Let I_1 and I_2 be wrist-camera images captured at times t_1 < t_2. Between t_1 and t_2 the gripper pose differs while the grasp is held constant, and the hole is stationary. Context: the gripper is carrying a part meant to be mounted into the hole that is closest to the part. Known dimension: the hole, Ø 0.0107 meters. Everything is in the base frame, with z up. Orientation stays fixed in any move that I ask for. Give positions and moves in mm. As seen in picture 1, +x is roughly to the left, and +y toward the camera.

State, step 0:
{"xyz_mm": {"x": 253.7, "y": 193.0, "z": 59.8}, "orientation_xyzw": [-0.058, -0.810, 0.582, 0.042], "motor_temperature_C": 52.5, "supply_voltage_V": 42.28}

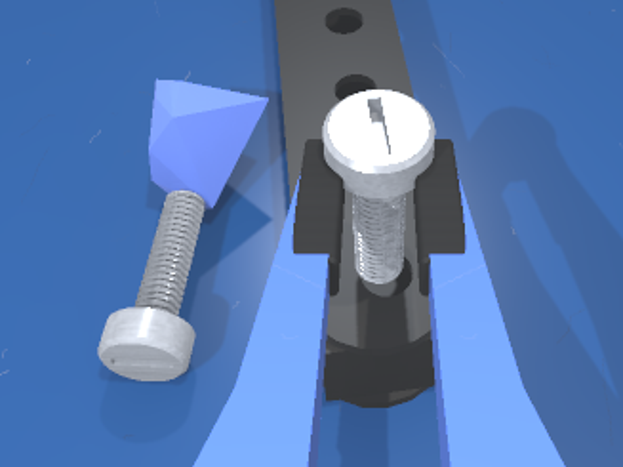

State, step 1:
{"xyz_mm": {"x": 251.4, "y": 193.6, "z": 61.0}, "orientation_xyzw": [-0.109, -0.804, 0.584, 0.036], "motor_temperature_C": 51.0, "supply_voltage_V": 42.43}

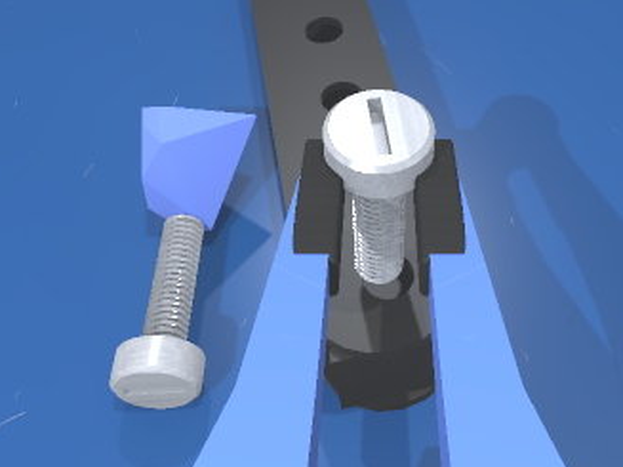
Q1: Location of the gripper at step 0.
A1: {"x": 253.7, "y": 193.0, "z": 59.8}
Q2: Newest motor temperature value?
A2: 51.0 C
